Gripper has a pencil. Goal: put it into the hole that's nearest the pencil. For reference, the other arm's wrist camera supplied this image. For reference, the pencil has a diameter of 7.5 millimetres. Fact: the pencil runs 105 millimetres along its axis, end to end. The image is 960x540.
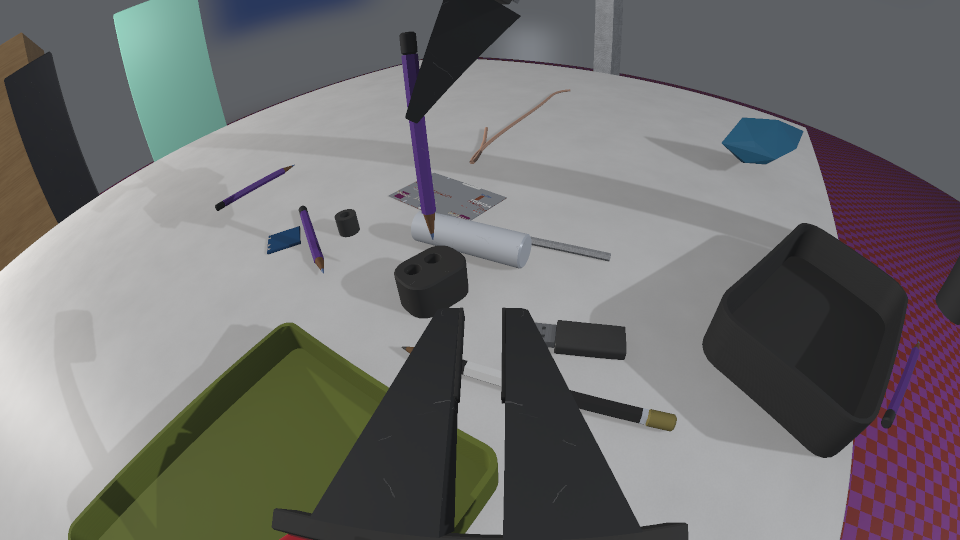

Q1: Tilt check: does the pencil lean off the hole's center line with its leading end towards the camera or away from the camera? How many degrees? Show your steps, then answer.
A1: Leading end at (432, 239)
50 mm back along its center line: (420, 147)
If it were straight, that would be at (420, 150)
The difference has a component of 4.2 px away from the camera
At about 0.72 px/mm, that's 4.2 / 0.72 = 5.8 mm
Its back end leans asin(5.8 / 50) = 7° that way, so its leading end points towards the camera
=> 7° towards

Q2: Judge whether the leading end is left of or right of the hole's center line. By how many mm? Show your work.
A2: Leading end at (432, 239), hole at (432, 258)
Gap along the axis ≈ 14.1 mm
Pushed straight in, it lands at (436, 260)
Its miss has a component of 3.1 px right
Scale that way ≈ 1.81 px/mm
Offset = 3.1 / 1.81 = 1.7 mm
=> 1.7 mm right
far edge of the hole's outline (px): (431, 253)
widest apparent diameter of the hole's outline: 16 px
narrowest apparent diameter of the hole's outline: 10 px
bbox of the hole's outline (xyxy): [424, 253, 440, 263]
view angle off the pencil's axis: 63°
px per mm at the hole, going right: 1.8
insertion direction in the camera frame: [0.04, 0.77, 0.64]
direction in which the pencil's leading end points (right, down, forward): [0.06, 0.84, 0.55]
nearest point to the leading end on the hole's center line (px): (429, 237)
